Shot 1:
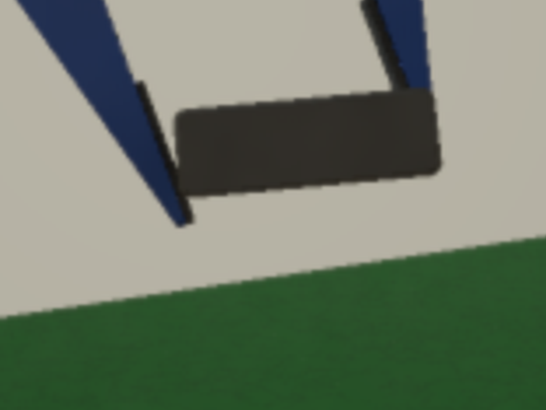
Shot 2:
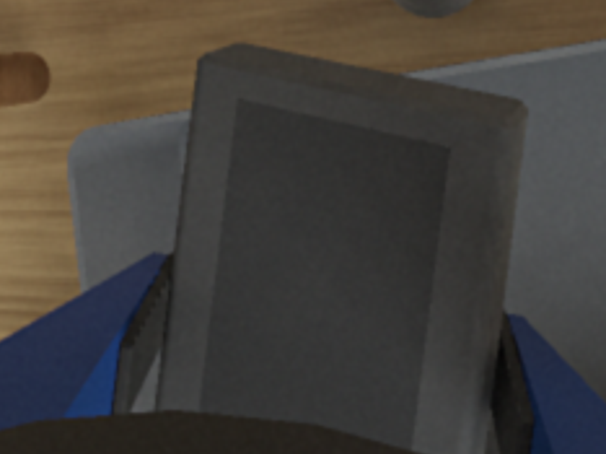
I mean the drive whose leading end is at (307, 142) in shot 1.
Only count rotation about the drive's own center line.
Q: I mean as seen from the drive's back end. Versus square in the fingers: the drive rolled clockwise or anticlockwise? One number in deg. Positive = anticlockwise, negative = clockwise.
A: 15

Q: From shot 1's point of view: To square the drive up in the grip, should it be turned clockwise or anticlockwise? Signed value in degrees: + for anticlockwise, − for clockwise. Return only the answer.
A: 15

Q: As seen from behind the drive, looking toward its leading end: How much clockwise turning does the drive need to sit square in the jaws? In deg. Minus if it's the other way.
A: 15
